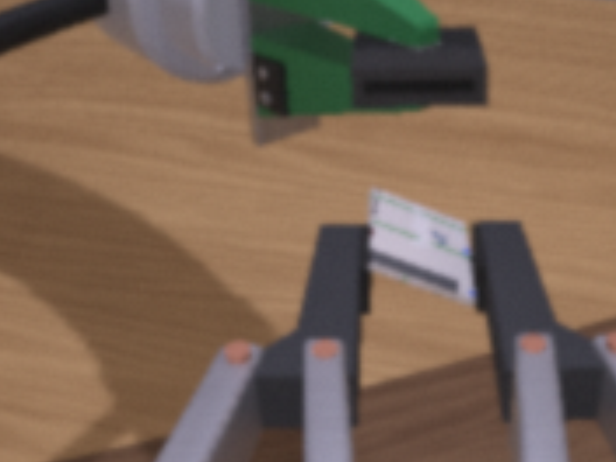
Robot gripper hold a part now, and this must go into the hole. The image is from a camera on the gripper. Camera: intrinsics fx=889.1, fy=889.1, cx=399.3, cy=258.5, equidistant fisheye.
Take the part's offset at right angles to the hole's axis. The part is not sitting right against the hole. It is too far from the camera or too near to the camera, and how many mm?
Too far from the camera, by 27.2 mm.
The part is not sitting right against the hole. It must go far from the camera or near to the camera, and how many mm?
Near to the camera, by 27.2 mm.
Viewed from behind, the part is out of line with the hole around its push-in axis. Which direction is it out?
Clockwise
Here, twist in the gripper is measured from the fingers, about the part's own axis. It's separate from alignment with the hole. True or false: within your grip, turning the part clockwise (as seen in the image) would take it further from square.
True
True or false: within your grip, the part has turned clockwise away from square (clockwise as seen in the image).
True
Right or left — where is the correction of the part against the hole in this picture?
Right
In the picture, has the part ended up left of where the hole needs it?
Yes
